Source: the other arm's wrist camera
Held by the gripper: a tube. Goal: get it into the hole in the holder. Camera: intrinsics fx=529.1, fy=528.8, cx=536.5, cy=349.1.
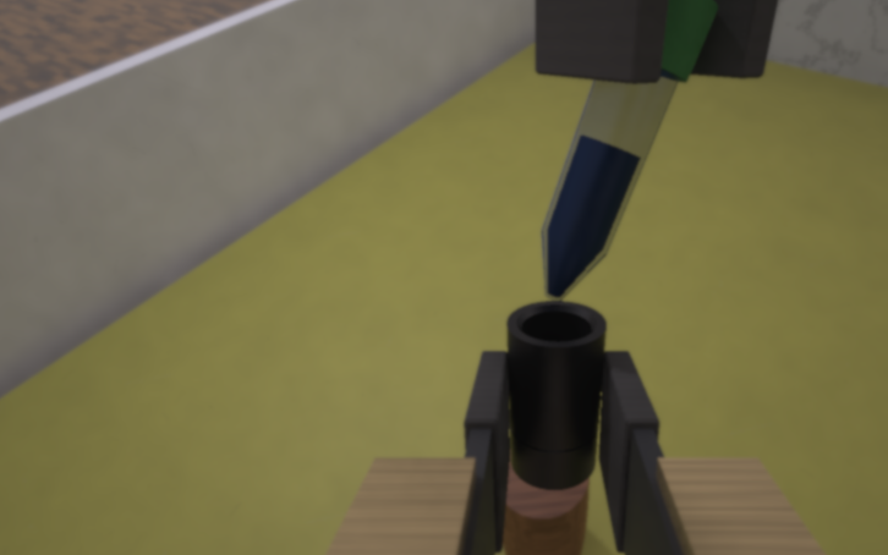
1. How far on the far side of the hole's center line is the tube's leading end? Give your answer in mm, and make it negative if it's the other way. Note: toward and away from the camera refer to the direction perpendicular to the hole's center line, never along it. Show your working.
Leading end at (552, 297), hole at (556, 322)
Gap along the axis ≈ 4.2 mm
Pushed straight in, it lands at (552, 316)
Its miss has a component of 5.5 px away from the camera
Scale that way ≈ 2.26 px/mm
Offset = 5.5 / 2.26 = 2.4 mm
=> 2.4
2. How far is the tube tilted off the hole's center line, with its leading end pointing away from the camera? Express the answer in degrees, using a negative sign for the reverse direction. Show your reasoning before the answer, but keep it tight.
If it were straight, the tube would be seen about 65° from end-on
It's seen about 71° from end-on
Its tail end leans 71 - 65 = 6° away from the camera, so its leading end points toward the camera
=> -6
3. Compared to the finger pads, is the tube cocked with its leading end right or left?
Left
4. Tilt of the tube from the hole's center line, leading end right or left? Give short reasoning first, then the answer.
Leading end at (552, 297)
30 mm back along its center line: (610, 147)
If it were straight, that would be at (555, 139)
The difference has a component of 55.3 px right
At about 5.74 px/mm, that's 55.3 / 5.74 = 9.6 mm
Its tail end leans asin(9.6 / 30) = 19° that way, so its leading end points left
=> Left
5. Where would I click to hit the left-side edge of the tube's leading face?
(544, 295)
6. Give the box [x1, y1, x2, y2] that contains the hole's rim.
[522, 306, 591, 339]
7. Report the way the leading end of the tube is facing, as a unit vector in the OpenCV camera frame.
[-0.33, 0.85, 0.42]
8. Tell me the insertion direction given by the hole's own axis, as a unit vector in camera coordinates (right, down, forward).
[0.00, 0.86, 0.51]
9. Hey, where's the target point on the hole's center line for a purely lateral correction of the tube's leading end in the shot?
(557, 303)
